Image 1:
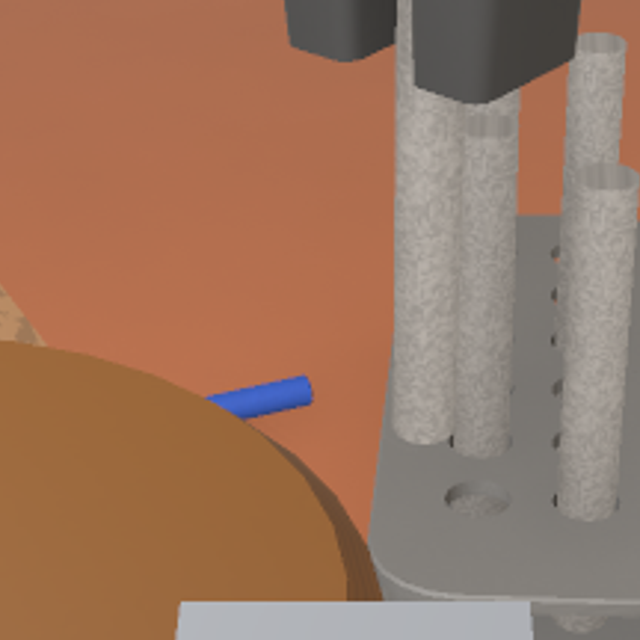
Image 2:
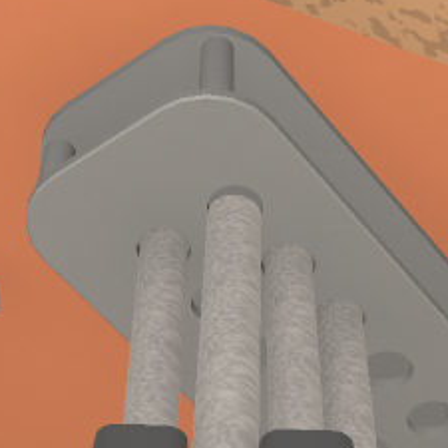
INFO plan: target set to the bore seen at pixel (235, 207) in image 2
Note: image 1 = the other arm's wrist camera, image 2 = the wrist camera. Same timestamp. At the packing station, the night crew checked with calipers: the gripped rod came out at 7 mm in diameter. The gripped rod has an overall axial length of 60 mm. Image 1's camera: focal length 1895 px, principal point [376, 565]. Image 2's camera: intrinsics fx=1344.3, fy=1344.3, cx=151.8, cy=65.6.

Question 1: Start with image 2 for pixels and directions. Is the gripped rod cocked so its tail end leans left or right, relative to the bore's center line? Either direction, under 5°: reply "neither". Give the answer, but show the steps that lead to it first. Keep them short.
Tip at [234, 216]
30 mm back along its center line: [228, 383]
If it were straight, that would be at [233, 383]
The difference has a component of 5.3 px left
At about 8.99 px/mm, that's 5.3 / 8.99 = 0.6 mm
Its tail end leans asin(0.6 / 30) = 1° that way, so its tip points right
Answer: neither

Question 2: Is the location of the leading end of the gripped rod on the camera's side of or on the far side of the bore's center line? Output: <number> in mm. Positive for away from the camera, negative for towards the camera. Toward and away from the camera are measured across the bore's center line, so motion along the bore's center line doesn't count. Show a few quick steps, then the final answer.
Image 2: tip at [234, 216], bore at [235, 207]
Image 1: tip at [423, 426], bore at [478, 498]
Let g be the gap along the axis, d the offset away from image 2's camera, and s the offset to the right in image 2
s ≈ -0.1 mm
In image 2 it looks 1.1 mm out along the axis: 0.61 g + 0.79 d = 1.1
In image 1 it looks 8.0 mm out along the axis: 0.83 g + 0.44 d + 0.34 s = 8.0
Solving: g = 15.1 mm, d = -10.3 mm
Answer: -10.3

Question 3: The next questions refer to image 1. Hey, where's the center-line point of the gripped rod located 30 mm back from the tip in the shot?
[428, 183]

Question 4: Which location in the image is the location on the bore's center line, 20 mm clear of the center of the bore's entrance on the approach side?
[481, 355]

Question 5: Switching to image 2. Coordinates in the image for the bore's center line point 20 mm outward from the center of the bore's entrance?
[234, 301]

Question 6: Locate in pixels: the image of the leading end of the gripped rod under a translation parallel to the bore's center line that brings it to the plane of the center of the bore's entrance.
[234, 148]

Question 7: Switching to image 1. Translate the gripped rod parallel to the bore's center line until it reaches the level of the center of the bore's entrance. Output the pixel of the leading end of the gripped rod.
[423, 537]

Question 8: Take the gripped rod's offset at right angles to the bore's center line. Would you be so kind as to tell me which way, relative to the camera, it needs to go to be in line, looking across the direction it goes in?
Away from the camera

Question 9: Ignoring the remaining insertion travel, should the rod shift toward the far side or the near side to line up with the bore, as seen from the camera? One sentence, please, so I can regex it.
It should shift toward the far side.
